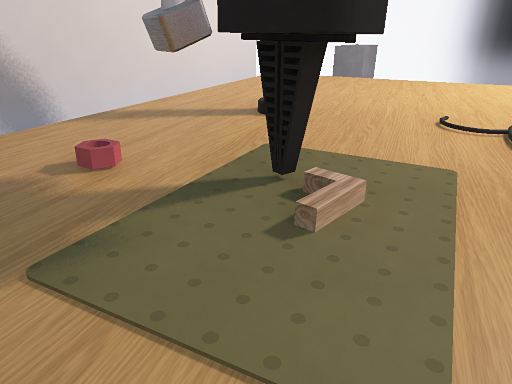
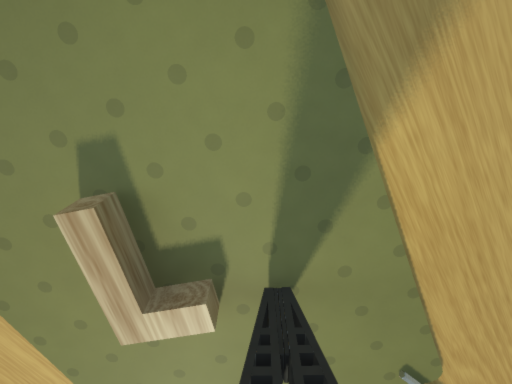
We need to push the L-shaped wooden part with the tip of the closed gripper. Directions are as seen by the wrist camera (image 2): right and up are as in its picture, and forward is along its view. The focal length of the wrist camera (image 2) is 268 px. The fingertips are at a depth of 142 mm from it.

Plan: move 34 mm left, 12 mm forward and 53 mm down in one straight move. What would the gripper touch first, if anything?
Nothing
